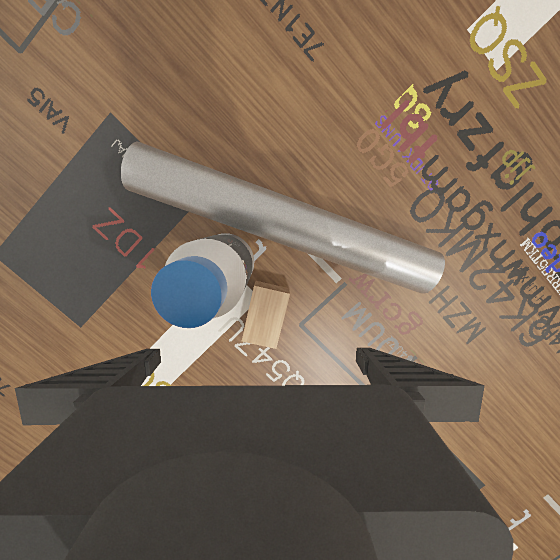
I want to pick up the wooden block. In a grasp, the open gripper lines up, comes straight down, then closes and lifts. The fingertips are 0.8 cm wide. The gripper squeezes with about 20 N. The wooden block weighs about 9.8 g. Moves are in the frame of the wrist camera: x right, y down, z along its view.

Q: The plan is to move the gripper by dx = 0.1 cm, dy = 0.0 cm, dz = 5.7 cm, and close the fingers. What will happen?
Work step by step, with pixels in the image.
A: Open fingertips: [194, 334] and [336, 333]
Their height above the table: 0.5 cm
Way in: clear.
The fingers overlap it by 1.1 cm from their tips.
Width at the pads: 2.5 cm
Once gripped, the pads press on it about 5° from head-on.
Weight: about 9.8 g
Center of mass: [265, 314], 1.7 cm horizontally from the middle of where it's gripped
The pads can hold that.
Answer: It's held firmly, and lifts cleanly.

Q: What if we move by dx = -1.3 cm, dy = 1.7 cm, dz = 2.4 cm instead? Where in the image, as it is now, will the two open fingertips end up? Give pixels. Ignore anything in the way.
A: [156, 372] and [325, 371]

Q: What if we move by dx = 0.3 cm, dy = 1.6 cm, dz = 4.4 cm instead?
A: [192, 361] and [343, 361]

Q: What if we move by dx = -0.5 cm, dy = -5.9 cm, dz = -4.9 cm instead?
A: [91, 228] and [379, 227]

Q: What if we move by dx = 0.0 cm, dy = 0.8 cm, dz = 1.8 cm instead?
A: [173, 360] and [347, 359]

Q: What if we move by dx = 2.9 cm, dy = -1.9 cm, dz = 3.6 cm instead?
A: [227, 311] and [384, 311]

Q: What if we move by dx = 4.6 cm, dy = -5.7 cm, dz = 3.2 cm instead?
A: [252, 253] and [413, 253]
